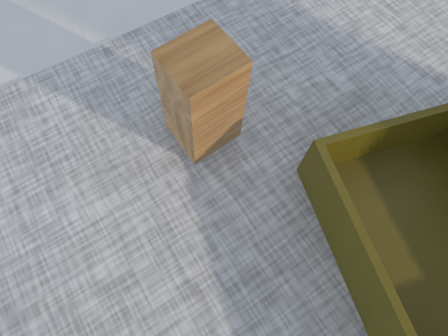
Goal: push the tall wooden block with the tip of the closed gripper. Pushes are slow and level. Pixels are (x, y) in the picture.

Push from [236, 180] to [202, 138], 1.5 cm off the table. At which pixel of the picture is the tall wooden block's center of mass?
[202, 99]

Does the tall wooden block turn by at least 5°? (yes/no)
yes
